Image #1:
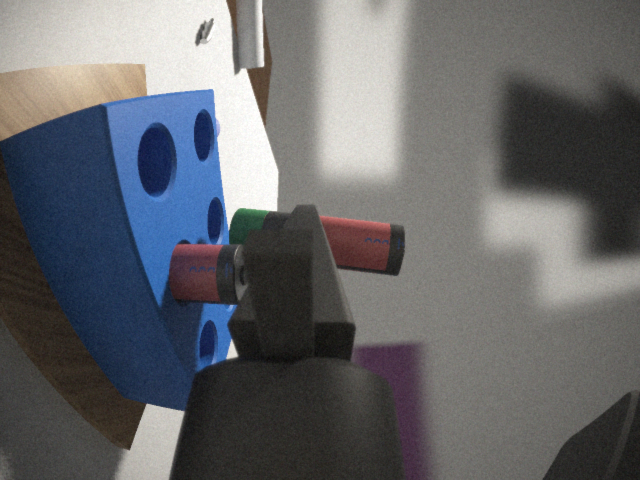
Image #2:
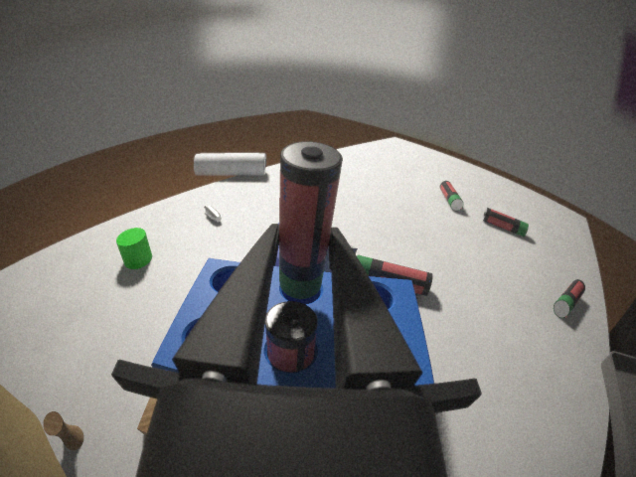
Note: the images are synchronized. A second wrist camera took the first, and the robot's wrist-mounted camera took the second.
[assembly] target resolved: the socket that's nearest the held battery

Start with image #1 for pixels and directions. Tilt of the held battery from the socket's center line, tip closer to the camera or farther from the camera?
Farther
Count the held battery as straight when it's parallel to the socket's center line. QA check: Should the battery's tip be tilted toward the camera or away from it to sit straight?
The tip should be tilted 8° toward the camera.
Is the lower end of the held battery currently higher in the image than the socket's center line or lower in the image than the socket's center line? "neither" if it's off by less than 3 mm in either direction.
Lower
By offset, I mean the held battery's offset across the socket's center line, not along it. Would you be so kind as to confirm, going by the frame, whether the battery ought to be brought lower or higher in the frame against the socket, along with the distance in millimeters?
Higher, 4.2 mm
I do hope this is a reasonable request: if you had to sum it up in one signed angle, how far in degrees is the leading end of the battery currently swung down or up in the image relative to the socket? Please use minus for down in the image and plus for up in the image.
+6°
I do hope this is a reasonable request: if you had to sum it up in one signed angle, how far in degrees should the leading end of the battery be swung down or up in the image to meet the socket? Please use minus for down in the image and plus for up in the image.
-6°
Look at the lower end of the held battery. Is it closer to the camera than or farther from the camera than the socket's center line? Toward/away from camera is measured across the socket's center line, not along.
Closer
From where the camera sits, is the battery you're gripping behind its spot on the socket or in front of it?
In front
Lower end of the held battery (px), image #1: (238, 231)
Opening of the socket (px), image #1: (216, 222)
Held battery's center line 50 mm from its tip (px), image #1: (352, 245)
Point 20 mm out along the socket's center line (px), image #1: (256, 222)
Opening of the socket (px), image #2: (301, 288)
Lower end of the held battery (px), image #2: (300, 281)
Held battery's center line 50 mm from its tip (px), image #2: (307, 201)
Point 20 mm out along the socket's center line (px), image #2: (303, 260)
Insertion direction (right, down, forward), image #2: [-0.08, 0.83, 0.56]
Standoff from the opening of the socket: 13.2 mm
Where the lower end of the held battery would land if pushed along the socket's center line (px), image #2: (299, 300)
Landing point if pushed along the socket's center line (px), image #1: (210, 231)
